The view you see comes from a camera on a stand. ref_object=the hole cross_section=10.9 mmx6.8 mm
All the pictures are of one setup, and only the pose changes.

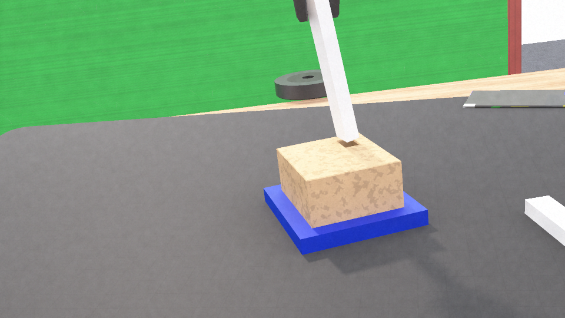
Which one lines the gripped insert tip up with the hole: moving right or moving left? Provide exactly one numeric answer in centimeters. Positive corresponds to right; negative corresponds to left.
0.0
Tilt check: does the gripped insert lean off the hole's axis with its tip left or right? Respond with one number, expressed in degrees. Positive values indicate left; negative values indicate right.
-7
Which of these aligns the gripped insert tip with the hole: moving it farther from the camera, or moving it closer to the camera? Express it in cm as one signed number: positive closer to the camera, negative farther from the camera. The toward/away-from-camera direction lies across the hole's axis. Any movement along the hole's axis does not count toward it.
0.0
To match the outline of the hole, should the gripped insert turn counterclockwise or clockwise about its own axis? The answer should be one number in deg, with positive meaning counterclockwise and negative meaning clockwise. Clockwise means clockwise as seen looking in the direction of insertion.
-7
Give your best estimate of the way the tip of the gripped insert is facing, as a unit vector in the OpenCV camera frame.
[0.25, 0.89, 0.39]

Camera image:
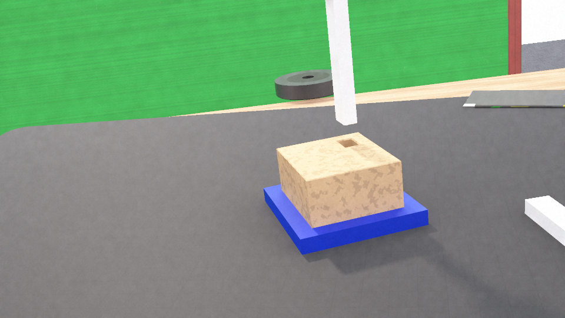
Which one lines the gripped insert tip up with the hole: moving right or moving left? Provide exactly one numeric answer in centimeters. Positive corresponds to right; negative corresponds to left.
0.0
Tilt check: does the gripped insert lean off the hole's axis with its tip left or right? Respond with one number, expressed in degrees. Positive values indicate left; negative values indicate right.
0
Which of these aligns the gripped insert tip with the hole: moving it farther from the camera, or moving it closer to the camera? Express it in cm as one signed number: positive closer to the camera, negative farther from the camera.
0.0
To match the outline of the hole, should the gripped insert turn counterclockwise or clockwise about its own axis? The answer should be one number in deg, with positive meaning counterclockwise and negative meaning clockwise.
0
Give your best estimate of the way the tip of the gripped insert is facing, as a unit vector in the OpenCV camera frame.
[0.11, 0.94, 0.33]

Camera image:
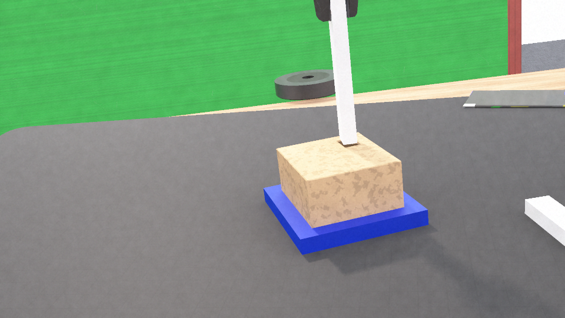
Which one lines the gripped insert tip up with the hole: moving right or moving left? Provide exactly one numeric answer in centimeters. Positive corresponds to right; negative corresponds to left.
0.0
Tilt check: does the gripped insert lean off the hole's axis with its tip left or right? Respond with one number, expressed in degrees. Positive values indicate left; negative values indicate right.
0
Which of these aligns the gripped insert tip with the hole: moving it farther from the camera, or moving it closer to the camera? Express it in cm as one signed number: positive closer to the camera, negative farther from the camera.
0.0
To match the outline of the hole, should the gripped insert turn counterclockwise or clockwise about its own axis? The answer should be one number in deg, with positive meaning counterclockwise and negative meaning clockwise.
+11
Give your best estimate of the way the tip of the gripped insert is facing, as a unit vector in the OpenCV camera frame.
[0.12, 0.94, 0.33]

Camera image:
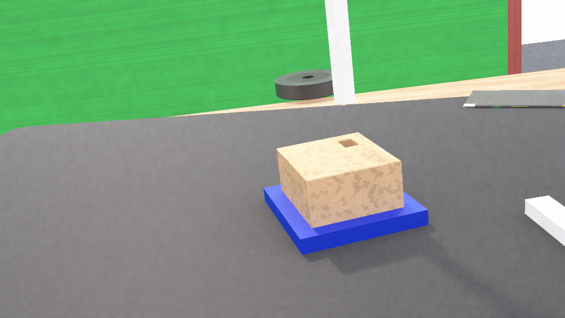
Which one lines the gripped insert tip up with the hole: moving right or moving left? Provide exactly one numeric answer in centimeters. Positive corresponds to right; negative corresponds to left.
0.0
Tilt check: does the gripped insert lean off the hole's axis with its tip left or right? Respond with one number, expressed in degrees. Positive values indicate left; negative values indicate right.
0
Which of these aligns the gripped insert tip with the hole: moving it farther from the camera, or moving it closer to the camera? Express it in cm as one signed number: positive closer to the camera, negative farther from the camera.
0.0
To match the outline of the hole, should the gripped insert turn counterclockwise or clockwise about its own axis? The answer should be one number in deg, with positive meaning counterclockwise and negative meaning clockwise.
0
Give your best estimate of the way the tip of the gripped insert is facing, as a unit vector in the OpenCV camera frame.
[0.12, 0.94, 0.33]

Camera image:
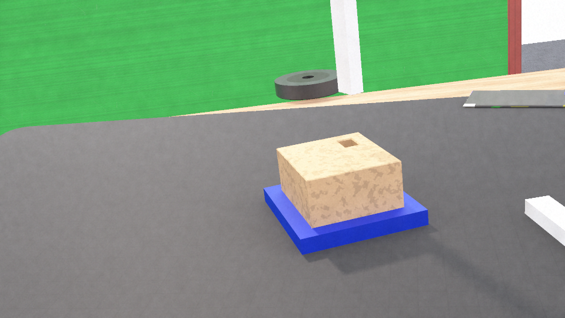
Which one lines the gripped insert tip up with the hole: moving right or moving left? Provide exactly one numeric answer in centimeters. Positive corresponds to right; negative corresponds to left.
-0.3
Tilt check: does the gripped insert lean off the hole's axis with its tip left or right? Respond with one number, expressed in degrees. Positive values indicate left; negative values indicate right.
0
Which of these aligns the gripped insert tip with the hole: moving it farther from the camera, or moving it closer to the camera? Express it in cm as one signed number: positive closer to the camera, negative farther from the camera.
+0.1
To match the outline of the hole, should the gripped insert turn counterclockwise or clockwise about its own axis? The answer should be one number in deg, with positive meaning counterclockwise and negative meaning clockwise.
-14
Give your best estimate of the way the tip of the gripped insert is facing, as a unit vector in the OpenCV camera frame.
[0.12, 0.94, 0.33]

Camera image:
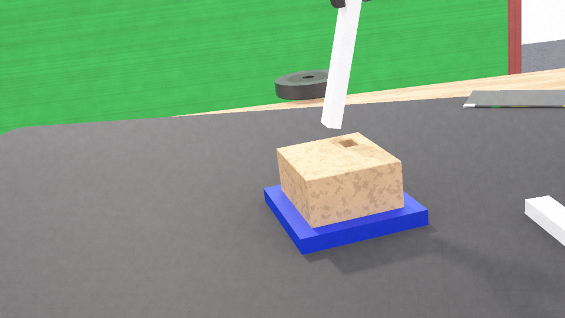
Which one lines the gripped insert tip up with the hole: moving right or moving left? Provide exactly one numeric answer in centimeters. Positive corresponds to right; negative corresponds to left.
+0.8
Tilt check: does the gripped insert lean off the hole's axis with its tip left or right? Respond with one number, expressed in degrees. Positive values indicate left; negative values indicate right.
+14
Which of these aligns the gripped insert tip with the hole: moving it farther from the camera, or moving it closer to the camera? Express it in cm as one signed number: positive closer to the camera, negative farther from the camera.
+0.8
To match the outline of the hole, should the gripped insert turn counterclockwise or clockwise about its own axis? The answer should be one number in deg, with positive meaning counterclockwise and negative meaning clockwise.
0
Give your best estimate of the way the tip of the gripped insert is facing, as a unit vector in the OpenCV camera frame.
[-0.14, 0.96, 0.25]

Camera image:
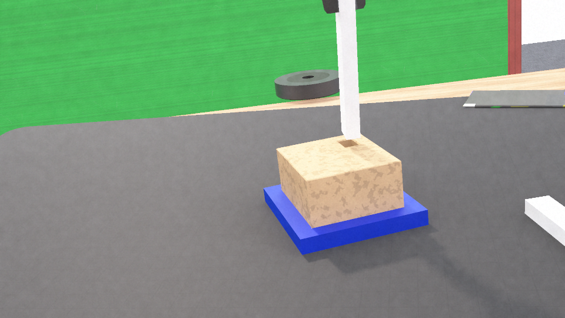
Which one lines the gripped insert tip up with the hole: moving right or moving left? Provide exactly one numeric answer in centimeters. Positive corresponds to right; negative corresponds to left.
-0.1
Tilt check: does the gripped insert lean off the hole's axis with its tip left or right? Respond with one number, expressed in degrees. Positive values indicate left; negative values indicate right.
+2
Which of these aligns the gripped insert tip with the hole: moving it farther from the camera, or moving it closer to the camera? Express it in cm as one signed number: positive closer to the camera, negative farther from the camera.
-0.4
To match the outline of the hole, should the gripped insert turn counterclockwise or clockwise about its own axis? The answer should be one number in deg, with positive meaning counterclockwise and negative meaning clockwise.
+9
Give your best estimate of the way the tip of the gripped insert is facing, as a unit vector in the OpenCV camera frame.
[0.09, 0.90, 0.43]

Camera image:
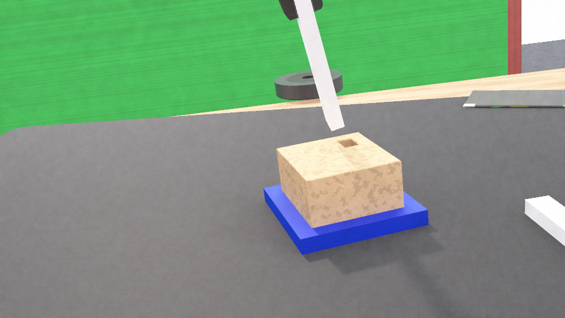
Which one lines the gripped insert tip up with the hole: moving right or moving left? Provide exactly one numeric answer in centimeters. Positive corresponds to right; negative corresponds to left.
+0.5
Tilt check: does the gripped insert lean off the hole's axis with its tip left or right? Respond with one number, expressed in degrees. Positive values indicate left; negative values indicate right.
-8
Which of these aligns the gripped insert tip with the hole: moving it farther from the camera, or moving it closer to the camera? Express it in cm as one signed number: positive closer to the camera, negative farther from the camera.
+0.2
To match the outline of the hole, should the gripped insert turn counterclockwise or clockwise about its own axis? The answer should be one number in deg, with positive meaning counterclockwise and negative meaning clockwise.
+7
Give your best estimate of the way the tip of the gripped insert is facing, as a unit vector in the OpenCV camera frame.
[0.27, 0.78, 0.56]
